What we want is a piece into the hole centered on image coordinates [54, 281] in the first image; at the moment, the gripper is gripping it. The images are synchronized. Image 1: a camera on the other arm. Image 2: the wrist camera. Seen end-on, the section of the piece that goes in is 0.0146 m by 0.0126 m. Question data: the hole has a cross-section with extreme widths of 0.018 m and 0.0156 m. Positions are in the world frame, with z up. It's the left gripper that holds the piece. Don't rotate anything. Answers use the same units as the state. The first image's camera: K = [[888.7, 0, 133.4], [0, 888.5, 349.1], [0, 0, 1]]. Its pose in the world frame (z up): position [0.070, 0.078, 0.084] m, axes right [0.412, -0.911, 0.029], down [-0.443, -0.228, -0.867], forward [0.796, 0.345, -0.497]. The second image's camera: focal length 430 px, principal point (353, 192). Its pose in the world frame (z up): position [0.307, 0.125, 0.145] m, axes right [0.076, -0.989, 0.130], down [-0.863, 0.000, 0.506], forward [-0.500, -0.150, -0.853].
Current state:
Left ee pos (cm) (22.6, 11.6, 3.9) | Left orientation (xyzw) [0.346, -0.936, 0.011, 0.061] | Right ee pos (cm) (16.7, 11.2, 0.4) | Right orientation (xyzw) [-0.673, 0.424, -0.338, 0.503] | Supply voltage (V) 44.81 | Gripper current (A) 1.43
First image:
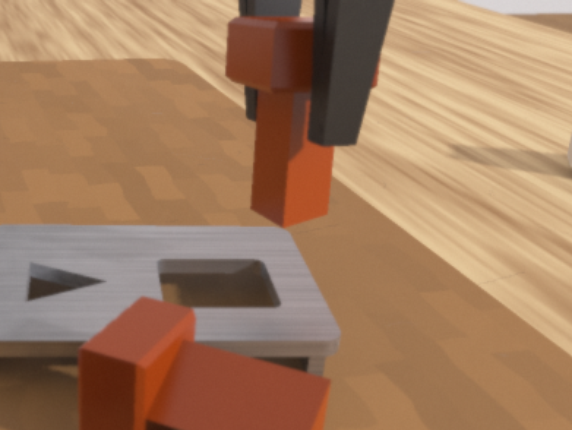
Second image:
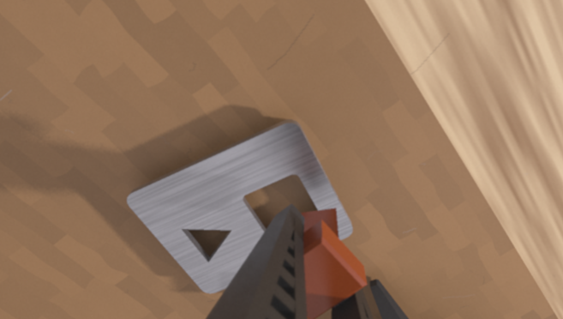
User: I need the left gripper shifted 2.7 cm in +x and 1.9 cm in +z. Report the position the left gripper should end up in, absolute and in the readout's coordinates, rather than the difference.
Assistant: (25.3, 11.6, 5.8)
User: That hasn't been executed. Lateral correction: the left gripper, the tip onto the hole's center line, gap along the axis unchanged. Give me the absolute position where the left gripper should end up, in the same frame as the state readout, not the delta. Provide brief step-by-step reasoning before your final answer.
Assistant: Now at (22.6, 11.6, 3.9)
Move by (-1.8, 3.9, 0.0)
x: 22.6 - 1.8 = 20.8
y: 11.6 + 3.9 = 15.5
z: 3.9 + 0.0 = 3.9
Final answer: (20.8, 15.5, 3.9)
